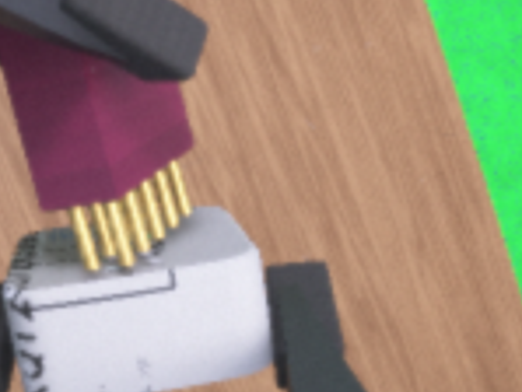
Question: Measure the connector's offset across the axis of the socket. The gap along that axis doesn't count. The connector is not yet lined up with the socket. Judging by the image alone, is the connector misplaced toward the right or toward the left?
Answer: Toward the right
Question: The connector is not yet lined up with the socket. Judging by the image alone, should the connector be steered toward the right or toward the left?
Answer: Toward the left
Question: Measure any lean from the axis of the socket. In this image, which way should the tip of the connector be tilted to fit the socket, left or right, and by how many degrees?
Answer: Left, 7 degrees
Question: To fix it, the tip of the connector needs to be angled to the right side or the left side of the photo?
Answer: It needs to be angled to the left side.
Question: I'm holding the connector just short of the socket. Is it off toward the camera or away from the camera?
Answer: It's off toward the camera.
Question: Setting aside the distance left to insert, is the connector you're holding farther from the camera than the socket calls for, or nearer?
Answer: Nearer
